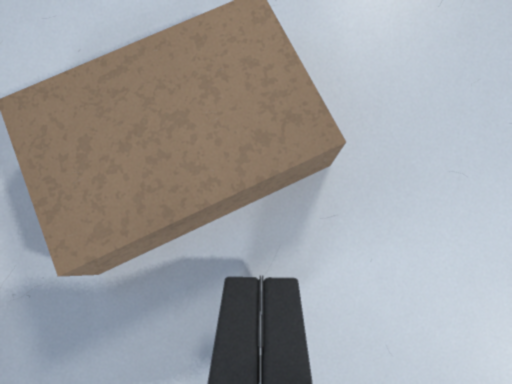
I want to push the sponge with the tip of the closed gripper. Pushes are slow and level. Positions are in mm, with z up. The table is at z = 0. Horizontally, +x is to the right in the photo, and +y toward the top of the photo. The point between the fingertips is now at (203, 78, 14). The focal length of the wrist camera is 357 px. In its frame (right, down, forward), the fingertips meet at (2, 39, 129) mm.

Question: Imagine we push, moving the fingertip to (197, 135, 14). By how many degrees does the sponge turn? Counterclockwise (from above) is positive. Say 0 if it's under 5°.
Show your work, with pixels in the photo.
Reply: The push goes from (261, 298) to (246, 147).
In the photo, it goes mostly up.
The center of mass is at (177, 135).
The push's line passes right of the center of mass.
Pushing up, right of the center of mass, turns it counterclockwise.
Answer: 21
